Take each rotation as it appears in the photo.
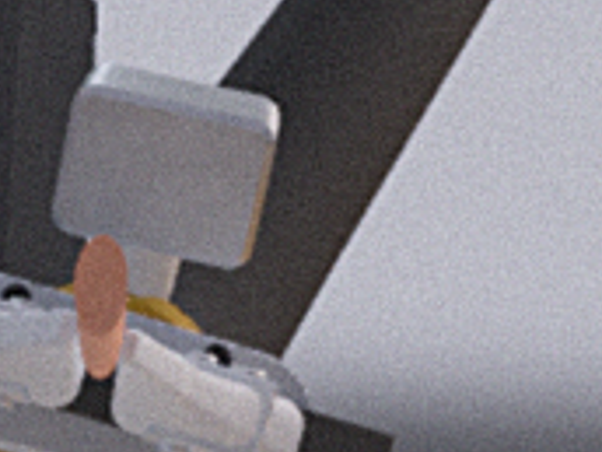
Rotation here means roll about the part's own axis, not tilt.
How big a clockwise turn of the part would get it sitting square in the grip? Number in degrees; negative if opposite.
14.4
